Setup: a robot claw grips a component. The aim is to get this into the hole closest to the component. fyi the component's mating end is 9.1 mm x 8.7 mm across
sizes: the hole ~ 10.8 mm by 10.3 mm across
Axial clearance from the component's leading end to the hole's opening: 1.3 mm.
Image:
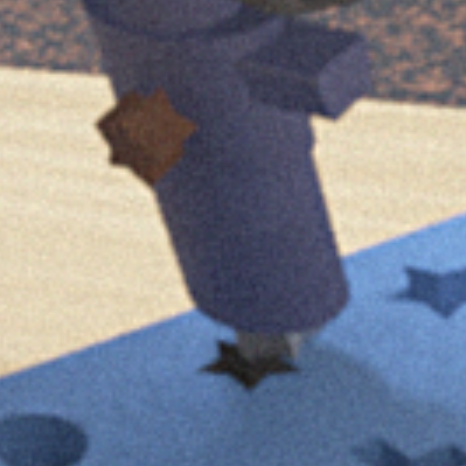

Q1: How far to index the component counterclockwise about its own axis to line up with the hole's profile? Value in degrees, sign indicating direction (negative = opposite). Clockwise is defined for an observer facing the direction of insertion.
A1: -16

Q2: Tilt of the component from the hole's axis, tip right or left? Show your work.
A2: Tip at x=282, y=338
30 mm back along its center line: x=204, y=83
If it were straight, that would be at x=278, y=50
The difference has a component of 74.9 px left
At about 11.33 px/mm, that's 74.9 / 11.33 = 6.6 mm
Its rear end leans asin(6.6 / 30) = 13° that way, so its tip points right
So: Right

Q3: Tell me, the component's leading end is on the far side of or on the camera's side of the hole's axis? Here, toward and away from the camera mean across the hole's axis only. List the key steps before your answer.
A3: Tip at x=282, y=338, hole at x=249, y=362
Gap along the axis ≈ 1.3 mm
Pushed straight in, it lands at x=283, y=349
Its miss has a component of 13.0 px away from the camera
Scale that way ≈ 5.27 px/mm
Offset = 13.0 / 5.27 = 2.5 mm
So: Far side

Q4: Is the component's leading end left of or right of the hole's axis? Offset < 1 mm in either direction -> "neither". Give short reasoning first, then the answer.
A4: Tip at x=282, y=338, hole at x=249, y=362
Gap along the axis ≈ 1.3 mm
Pushed straight in, it lands at x=283, y=349
Its miss has a component of 33.9 px right
Scale that way ≈ 10.23 px/mm
Offset = 33.9 / 10.23 = 3.3 mm
So: Right

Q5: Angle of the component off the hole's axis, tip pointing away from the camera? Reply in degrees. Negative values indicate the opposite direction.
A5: 9

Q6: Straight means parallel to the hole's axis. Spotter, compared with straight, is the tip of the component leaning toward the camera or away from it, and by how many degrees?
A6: Away from the camera, 9°
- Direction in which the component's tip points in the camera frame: [0.14, 0.67, 0.73]
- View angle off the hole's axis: 59°
